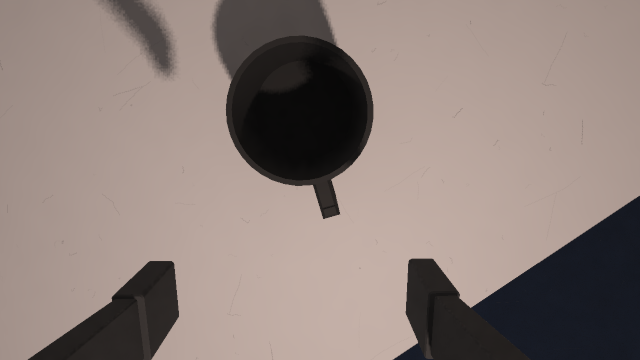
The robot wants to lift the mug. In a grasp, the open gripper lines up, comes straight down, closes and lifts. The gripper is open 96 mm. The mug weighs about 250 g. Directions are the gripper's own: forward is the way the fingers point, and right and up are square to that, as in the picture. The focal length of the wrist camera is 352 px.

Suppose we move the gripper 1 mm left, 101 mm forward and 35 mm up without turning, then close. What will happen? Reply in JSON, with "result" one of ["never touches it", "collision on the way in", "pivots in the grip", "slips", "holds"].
{"result": "holds"}
